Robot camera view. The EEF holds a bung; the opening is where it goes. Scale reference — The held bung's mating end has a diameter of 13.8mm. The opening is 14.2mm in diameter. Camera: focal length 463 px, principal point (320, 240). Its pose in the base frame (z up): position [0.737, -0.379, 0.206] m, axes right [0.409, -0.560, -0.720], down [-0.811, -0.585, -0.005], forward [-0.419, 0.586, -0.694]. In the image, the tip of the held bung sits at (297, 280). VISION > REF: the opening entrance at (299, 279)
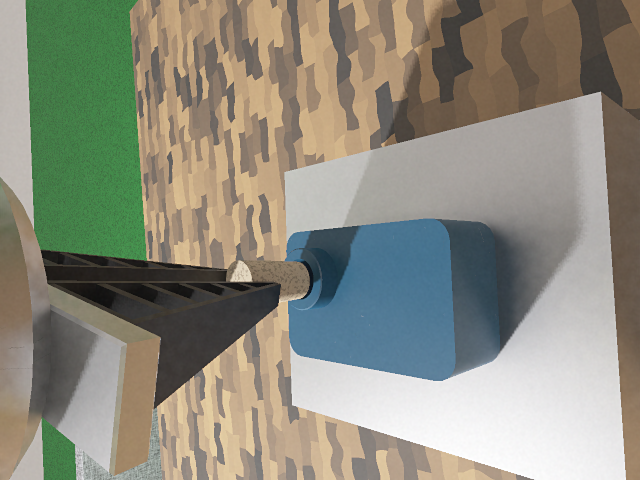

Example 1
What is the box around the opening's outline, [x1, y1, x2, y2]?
[286, 258, 313, 299]
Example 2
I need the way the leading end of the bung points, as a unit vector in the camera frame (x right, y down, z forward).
[0.72, 0.01, 0.69]
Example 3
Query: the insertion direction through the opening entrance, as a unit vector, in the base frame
[0.00, 0.00, -1.00]
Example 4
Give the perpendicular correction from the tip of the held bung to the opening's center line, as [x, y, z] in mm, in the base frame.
[-1.8, 2.4, 0.0]
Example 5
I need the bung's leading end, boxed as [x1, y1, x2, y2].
[285, 261, 309, 298]
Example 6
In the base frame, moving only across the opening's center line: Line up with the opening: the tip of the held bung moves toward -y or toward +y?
+y
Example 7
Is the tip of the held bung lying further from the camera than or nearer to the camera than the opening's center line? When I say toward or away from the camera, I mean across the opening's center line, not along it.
Nearer
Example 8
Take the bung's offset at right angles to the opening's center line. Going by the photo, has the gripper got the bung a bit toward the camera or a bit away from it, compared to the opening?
A bit toward the camera, 3 mm.
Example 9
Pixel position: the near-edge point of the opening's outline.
(313, 278)
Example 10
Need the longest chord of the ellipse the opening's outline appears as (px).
41 px
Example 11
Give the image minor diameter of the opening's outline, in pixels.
27 px
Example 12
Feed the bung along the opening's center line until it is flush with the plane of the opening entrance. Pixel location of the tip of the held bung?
(305, 279)
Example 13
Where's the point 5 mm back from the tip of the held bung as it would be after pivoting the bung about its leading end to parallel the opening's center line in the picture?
(285, 281)
